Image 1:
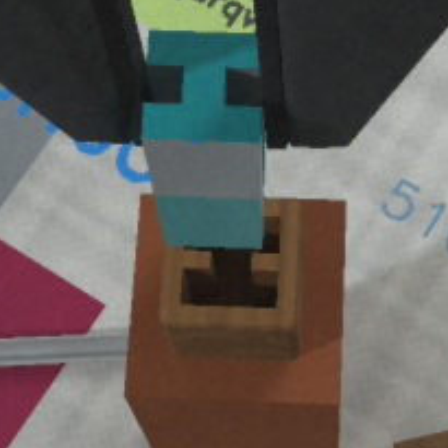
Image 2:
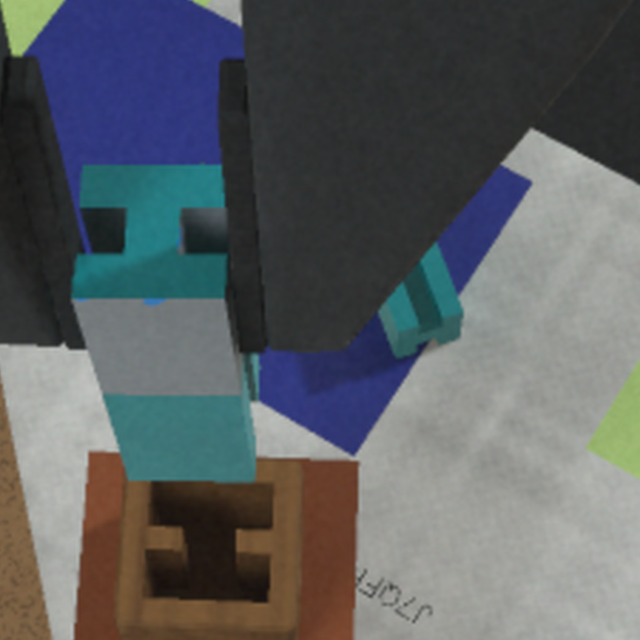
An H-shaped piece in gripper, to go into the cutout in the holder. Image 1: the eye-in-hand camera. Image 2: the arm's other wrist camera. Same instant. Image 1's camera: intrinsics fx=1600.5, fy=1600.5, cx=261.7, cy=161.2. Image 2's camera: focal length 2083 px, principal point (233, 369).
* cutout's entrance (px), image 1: (230, 260)
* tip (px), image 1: (216, 200)
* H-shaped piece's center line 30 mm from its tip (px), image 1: (204, 95)
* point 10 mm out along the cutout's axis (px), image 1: (226, 233)
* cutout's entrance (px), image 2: (208, 539)
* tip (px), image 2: (194, 422)
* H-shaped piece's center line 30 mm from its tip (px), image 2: (156, 247)
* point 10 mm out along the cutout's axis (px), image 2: (203, 504)
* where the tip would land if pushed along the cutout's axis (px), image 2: (210, 522)
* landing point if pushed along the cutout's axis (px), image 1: (230, 273)
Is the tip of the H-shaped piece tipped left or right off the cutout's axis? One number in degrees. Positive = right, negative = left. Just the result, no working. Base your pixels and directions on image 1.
-1
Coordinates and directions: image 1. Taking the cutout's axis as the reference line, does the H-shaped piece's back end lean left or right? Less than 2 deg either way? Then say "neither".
neither
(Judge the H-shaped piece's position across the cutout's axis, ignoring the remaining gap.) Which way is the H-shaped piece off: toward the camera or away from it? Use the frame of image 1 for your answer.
Toward the camera, 1.6 mm.
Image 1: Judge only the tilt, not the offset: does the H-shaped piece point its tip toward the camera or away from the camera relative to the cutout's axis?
away
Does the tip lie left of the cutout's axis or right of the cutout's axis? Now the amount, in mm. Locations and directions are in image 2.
right, 0.3 mm
